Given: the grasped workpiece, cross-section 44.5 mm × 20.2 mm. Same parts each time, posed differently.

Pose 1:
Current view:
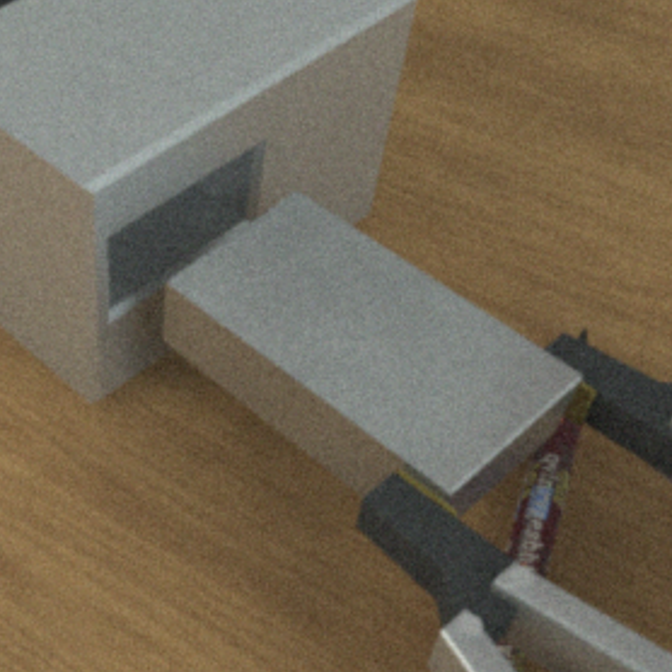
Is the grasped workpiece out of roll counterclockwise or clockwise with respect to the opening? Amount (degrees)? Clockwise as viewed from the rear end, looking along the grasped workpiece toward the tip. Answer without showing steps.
1° counterclockwise
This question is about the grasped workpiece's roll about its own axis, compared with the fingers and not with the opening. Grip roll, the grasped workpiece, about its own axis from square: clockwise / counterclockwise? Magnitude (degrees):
0°
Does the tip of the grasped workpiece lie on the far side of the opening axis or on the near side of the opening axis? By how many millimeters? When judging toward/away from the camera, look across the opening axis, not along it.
4.6 mm to the far side
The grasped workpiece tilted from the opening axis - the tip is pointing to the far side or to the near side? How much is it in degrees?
1° to the near side

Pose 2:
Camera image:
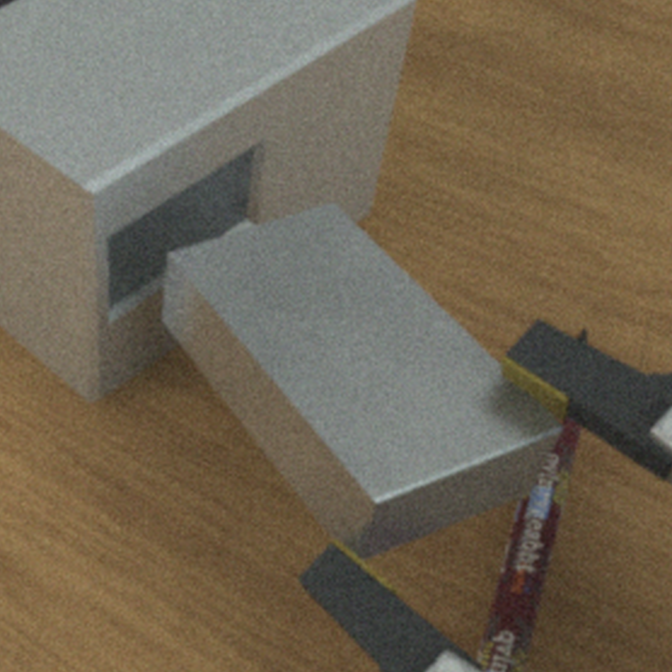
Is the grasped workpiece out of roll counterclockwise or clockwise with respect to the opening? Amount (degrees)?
4° clockwise
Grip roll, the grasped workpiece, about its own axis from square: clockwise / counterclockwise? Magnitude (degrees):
29° clockwise
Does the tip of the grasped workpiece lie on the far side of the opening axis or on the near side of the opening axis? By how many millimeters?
0.7 mm to the far side
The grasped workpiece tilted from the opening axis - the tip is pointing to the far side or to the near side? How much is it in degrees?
12° to the far side

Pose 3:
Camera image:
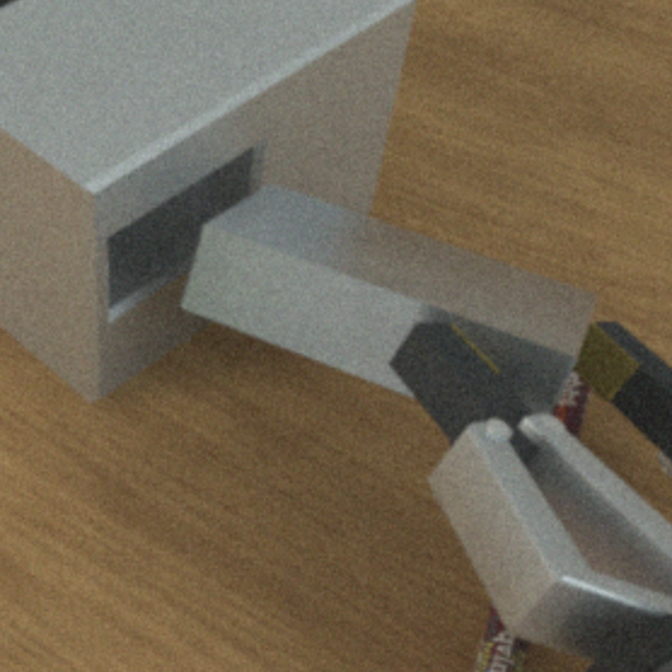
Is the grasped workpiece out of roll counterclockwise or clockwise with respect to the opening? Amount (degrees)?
25° clockwise
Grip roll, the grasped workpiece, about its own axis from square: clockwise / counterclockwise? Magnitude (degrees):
4° counterclockwise
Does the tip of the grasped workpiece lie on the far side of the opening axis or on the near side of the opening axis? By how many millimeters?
3.3 mm to the near side
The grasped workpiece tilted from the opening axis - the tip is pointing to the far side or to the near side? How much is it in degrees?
14° to the near side

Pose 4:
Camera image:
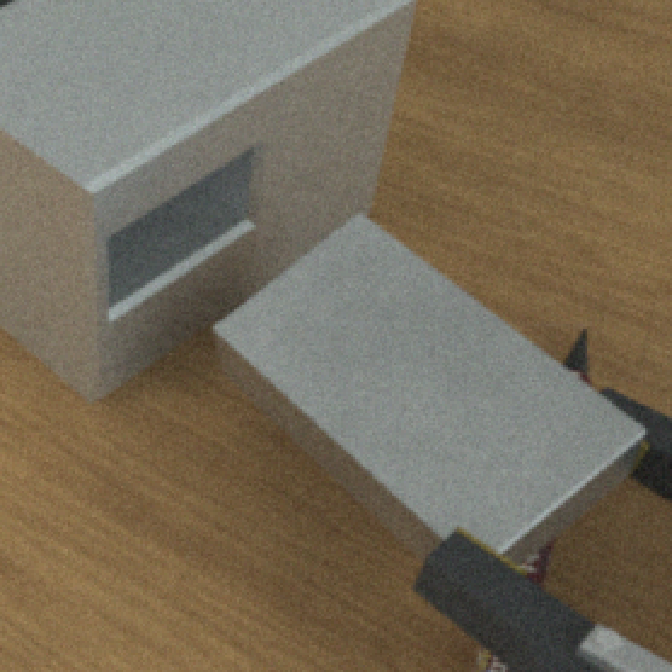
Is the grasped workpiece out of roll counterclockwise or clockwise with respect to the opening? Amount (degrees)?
15° counterclockwise
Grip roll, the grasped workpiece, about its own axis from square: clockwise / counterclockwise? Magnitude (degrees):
22° counterclockwise
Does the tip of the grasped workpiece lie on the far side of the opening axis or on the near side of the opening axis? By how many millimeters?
6.8 mm to the far side
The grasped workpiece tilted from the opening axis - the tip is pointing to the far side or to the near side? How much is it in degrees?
3° to the far side

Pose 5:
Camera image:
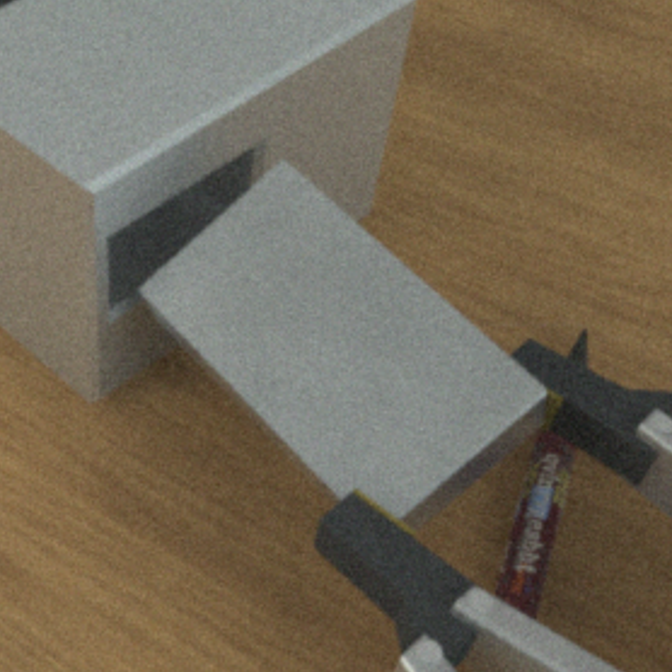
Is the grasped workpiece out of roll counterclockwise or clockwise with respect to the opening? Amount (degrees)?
25° counterclockwise
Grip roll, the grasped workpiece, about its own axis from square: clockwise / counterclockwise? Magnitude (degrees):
25° counterclockwise
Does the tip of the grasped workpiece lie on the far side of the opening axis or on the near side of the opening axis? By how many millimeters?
2.0 mm to the near side

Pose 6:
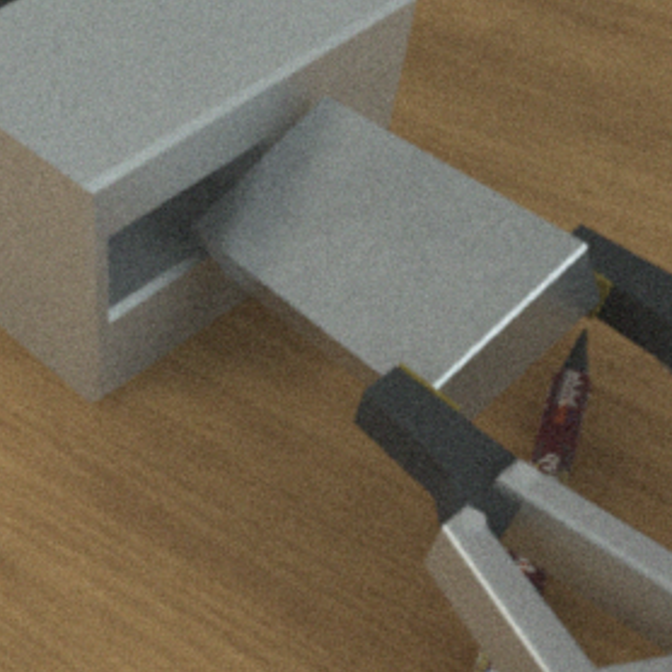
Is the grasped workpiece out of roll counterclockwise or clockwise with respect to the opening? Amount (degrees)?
26° counterclockwise
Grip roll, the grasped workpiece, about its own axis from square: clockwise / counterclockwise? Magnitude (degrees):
25° counterclockwise
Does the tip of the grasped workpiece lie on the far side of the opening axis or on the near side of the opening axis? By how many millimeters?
15.1 mm to the far side
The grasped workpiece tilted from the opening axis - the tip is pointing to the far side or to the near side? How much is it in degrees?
14° to the far side
